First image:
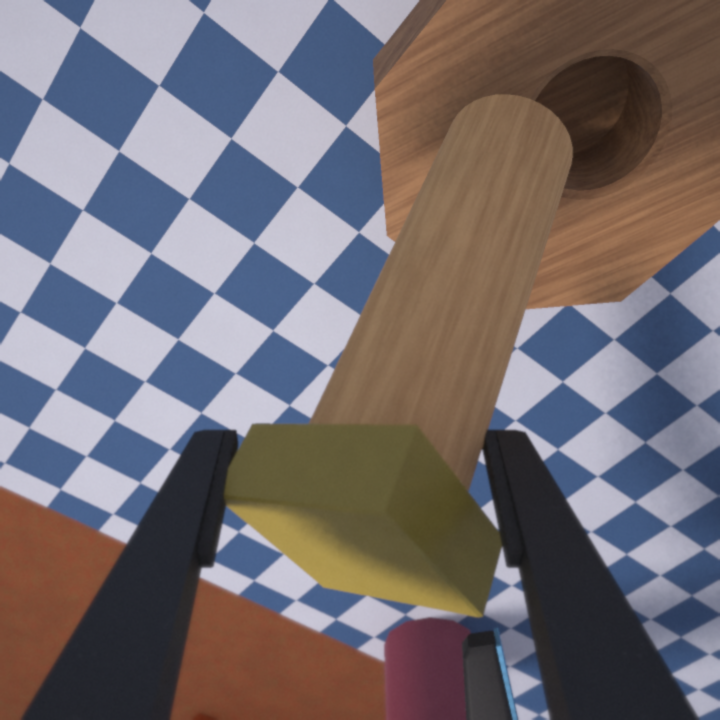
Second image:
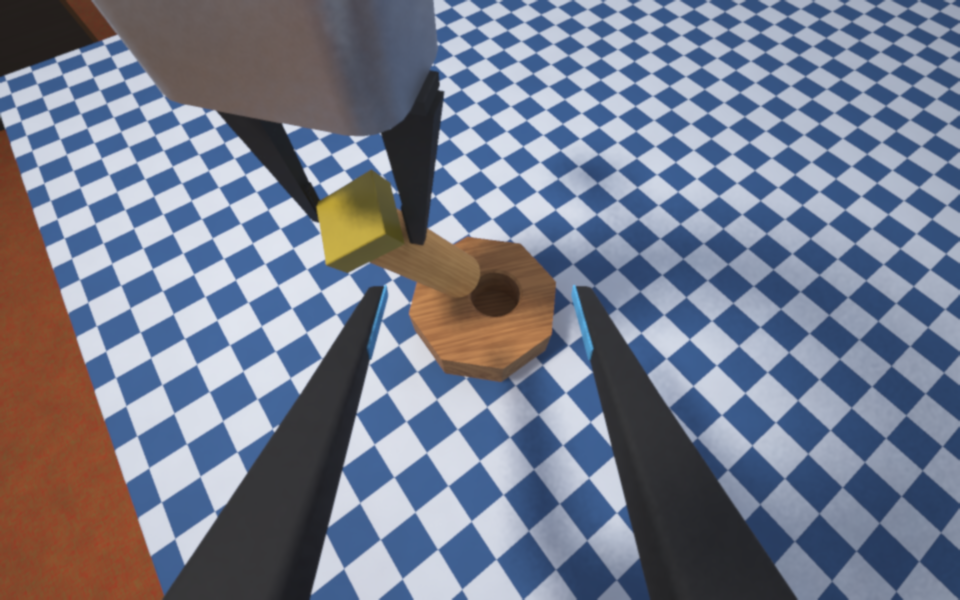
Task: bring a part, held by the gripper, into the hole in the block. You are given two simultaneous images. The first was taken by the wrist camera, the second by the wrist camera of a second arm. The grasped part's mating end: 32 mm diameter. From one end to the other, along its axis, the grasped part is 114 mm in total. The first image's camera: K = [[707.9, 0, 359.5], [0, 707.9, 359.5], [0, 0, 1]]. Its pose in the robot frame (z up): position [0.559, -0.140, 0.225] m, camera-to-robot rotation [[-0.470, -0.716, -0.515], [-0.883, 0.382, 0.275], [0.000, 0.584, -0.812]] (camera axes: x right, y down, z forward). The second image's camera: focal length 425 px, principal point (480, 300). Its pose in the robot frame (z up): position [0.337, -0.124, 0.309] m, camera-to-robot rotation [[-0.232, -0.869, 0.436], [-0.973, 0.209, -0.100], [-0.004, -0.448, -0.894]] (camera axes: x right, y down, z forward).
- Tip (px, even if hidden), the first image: (510, 146)
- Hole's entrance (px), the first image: (595, 129)
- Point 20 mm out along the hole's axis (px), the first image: (616, 154)
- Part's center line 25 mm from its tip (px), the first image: (484, 211)
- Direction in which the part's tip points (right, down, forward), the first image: [0.35, -0.77, 0.53]
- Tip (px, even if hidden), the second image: (460, 276)
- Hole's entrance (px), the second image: (495, 292)
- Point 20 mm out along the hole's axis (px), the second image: (495, 279)
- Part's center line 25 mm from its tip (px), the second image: (443, 266)
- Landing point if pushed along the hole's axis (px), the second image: (461, 285)
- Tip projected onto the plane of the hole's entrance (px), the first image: (501, 129)
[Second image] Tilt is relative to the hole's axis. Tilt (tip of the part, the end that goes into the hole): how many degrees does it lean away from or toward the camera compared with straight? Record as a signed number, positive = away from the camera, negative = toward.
14°
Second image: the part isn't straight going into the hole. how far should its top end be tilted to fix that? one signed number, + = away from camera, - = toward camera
+14°
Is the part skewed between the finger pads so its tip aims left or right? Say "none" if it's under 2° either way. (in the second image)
Right
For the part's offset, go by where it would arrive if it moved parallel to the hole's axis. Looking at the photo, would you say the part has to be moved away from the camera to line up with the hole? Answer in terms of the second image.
No
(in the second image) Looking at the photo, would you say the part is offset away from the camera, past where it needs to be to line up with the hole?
Yes
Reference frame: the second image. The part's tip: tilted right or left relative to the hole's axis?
Right
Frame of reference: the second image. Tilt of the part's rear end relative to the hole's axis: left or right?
Left
